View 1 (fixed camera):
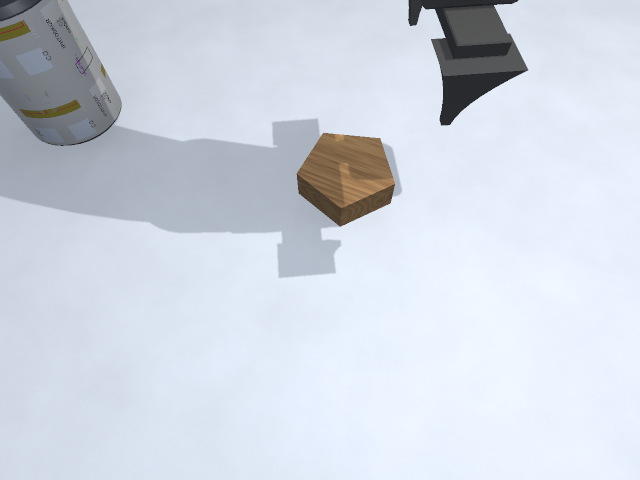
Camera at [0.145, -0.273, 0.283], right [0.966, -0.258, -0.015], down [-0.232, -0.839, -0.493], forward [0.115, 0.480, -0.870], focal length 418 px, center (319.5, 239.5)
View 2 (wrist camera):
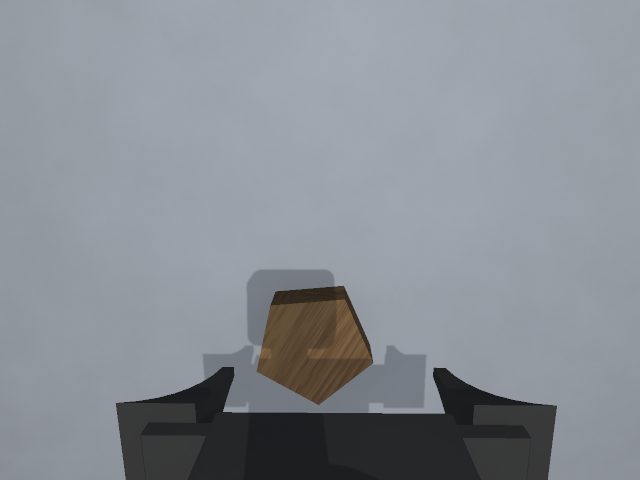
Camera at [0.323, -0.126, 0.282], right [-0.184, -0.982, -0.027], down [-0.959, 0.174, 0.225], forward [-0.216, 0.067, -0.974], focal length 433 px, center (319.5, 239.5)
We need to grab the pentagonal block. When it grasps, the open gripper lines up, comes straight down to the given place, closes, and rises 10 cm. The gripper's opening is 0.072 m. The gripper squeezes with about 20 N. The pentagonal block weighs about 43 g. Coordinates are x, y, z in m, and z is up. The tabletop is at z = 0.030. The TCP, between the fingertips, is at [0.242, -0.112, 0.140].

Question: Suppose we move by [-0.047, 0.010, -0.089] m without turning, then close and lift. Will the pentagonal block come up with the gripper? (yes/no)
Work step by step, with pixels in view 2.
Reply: Open fingertips: [268, 366] and [391, 366]
Their height above the table: 0.021 m
Way in: a finger hits the pentagonal block at [267, 365].
Answer: no
